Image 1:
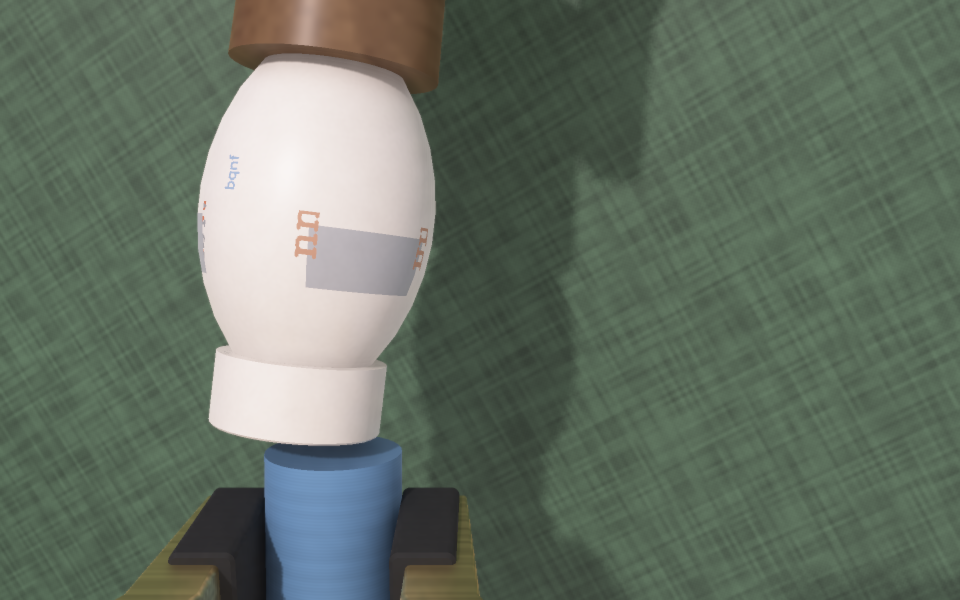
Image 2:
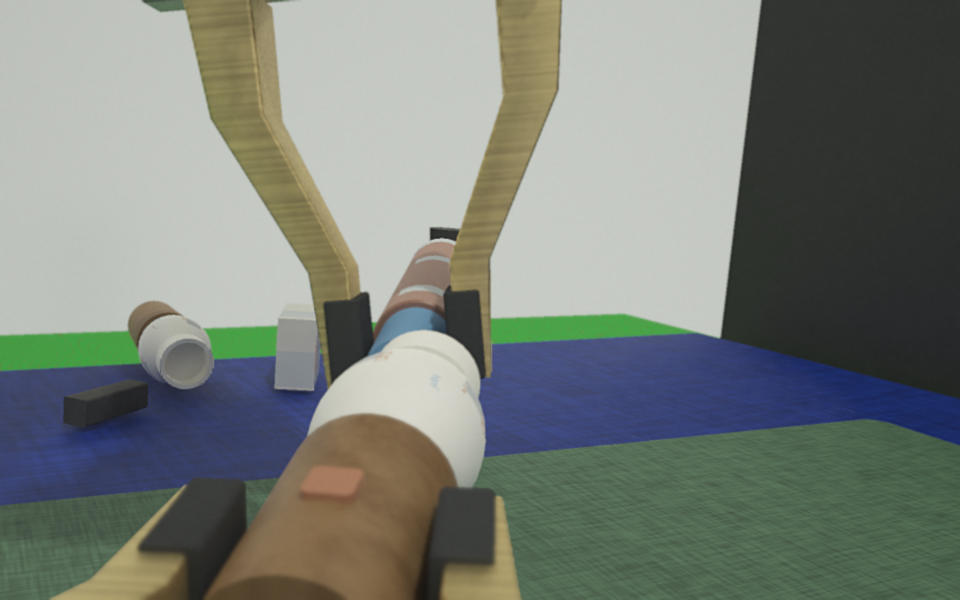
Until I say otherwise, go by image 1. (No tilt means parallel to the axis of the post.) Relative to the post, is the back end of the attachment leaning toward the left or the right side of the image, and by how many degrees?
Toward the right side, 7 degrees

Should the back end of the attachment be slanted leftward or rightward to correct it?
It should be slanted leftward.

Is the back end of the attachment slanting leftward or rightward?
It slants rightward.

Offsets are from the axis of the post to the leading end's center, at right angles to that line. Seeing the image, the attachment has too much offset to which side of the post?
The left

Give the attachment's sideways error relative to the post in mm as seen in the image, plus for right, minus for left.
-5.5 mm

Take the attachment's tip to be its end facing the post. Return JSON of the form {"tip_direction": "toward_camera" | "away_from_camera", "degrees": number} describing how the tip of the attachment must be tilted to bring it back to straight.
{"tip_direction": "away_from_camera", "degrees": 3}
